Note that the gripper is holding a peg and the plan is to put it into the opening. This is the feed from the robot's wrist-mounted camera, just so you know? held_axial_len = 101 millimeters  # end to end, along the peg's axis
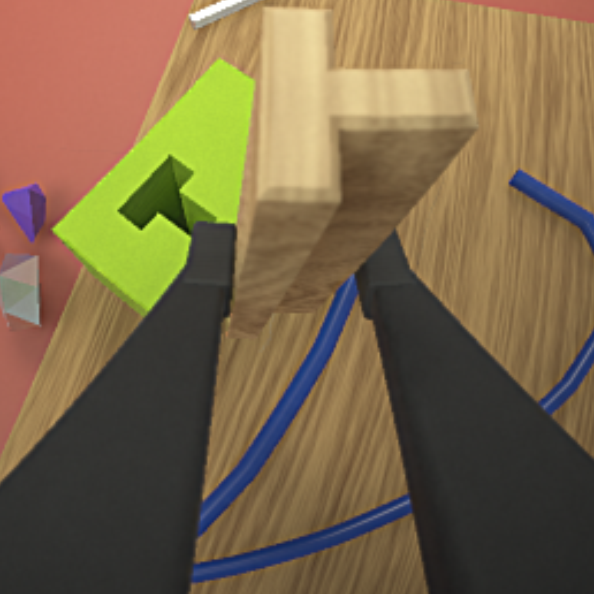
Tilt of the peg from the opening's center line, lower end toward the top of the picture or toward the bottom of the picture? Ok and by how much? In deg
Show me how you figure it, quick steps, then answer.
Lower end at (271, 300)
50 mm back along its center line: (299, 247)
If it were straight, that would be at (285, 245)
The difference has a component of 2.8 px toward the bottom of the picture
At about 6.07 px/mm, that's 2.8 / 6.07 = 0.5 mm
Its upper end leans asin(0.5 / 50) = 1° that way, so its lower end points toward the top of the picture
Answer: 1 deg up
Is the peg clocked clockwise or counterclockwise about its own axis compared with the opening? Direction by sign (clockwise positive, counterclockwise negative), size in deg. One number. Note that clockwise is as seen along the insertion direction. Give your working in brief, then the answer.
Across its lower end, its midline runs from (232, 299) to (309, 301)
Matched to the opening, that would run from (240, 279) to (302, 321)
So it's rolled about 34° counterclockwise
Answer: -34
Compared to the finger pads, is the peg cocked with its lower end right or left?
Left
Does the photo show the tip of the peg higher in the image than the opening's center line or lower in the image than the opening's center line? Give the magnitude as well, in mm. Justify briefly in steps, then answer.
Lower end at (271, 300), opening at (175, 206)
Gap along the axis ≈ 7.9 mm
Pushed straight in, it lands at (269, 306)
Its miss has a component of 101.5 px toward the bottom of the picture
Scale that way ≈ 3.84 px/mm
Offset = 101.5 / 3.84 = 26.4 mm
Answer: 26.4 mm lower
